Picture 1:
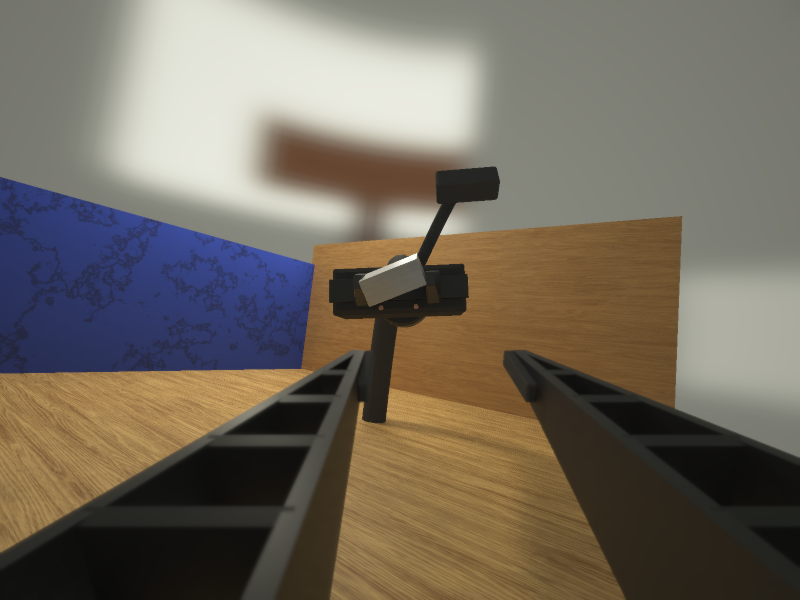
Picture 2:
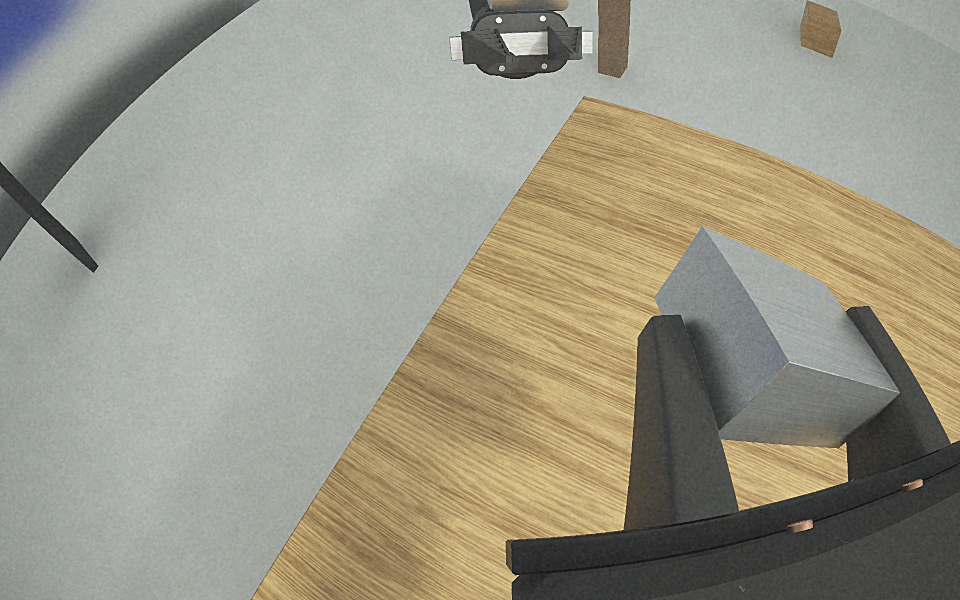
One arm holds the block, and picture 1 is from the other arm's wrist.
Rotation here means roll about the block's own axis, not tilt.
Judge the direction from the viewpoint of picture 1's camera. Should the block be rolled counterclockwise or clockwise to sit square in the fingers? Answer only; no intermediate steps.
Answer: Clockwise

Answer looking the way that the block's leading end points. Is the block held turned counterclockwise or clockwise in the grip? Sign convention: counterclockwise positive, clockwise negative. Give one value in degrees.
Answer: -19.5
